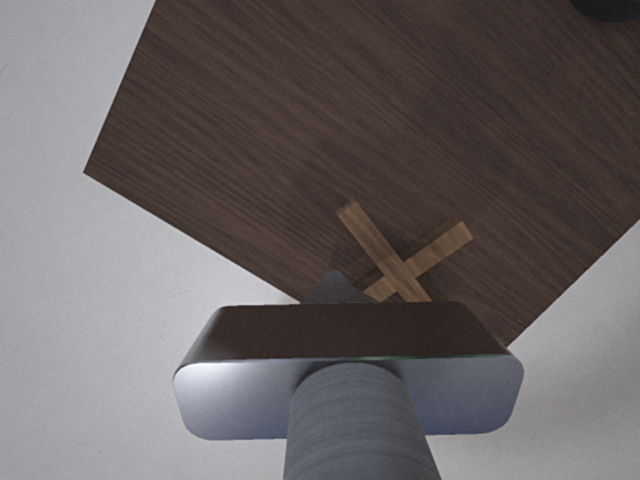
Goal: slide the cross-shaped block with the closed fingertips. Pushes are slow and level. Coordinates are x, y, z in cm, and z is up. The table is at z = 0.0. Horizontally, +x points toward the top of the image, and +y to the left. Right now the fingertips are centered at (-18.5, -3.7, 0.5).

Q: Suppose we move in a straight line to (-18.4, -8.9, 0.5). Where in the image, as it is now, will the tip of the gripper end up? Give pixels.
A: (405, 272)

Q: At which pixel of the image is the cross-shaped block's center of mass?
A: (397, 273)

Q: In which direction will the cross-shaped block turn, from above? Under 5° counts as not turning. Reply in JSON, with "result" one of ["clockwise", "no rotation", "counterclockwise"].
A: {"result": "no rotation"}

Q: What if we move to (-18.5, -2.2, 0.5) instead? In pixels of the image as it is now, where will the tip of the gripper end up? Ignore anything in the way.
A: (309, 274)

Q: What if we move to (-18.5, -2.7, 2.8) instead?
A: (318, 289)

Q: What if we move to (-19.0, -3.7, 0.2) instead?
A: (331, 279)

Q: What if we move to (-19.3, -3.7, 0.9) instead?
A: (332, 287)

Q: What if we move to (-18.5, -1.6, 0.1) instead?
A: (302, 271)
